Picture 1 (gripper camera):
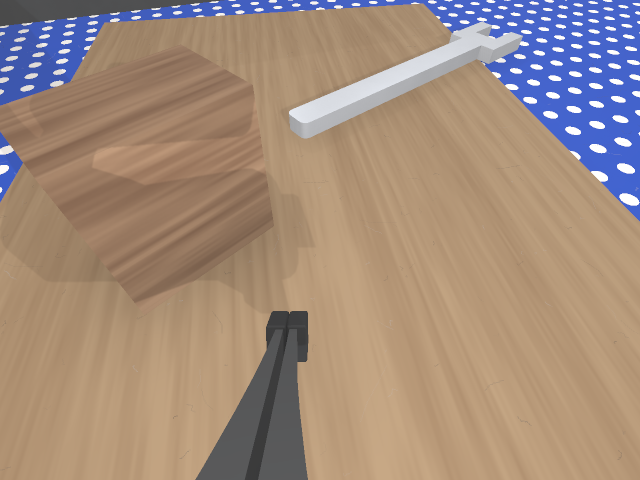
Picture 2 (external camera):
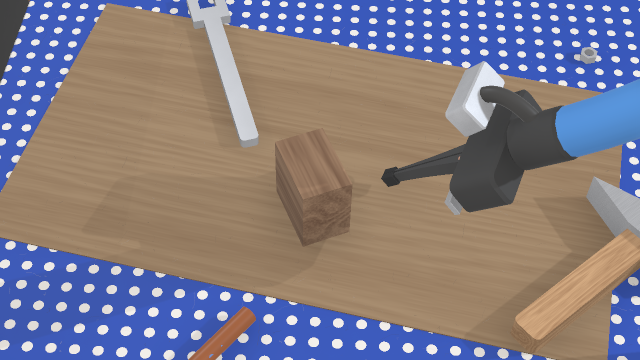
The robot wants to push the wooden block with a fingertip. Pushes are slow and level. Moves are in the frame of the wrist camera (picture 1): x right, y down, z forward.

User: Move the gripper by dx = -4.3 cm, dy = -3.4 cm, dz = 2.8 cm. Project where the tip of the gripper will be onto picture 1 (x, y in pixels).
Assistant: [194, 233]

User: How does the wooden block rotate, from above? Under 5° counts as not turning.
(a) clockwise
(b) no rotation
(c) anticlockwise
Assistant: b

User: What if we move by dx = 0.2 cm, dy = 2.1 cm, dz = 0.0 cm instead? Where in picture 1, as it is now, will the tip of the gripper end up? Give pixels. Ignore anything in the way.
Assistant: [295, 387]
